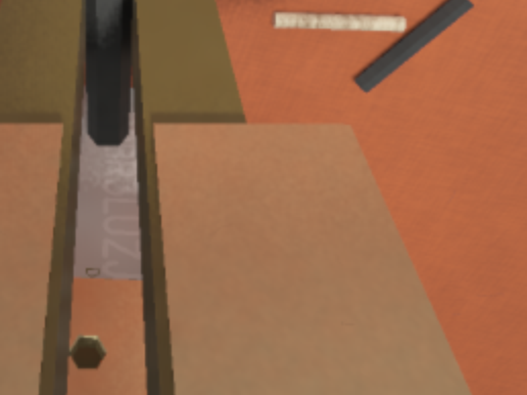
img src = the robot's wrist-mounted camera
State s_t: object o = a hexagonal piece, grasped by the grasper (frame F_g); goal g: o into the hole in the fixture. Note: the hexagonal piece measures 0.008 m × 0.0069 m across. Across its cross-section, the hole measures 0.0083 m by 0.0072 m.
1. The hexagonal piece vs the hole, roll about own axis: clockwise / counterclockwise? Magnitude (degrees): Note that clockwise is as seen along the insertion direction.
0°

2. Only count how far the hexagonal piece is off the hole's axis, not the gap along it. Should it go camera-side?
Yes.

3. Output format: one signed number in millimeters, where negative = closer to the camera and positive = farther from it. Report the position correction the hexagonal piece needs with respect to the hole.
-3.4

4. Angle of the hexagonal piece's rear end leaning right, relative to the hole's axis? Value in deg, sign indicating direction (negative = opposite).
-4

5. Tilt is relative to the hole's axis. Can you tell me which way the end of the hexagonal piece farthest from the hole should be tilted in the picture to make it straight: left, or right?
Right

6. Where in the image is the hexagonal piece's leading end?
[108, 133]

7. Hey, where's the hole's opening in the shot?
[87, 351]

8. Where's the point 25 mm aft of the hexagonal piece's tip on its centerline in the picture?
[108, 22]

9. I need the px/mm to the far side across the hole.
4.3

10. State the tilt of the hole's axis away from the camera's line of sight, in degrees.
32°

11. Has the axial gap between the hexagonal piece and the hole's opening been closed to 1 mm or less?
no

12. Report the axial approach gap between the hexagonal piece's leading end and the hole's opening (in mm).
63.0 mm

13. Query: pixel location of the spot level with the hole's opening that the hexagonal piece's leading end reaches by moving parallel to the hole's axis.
[88, 337]

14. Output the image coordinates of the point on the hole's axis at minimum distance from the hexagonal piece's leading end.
[107, 146]
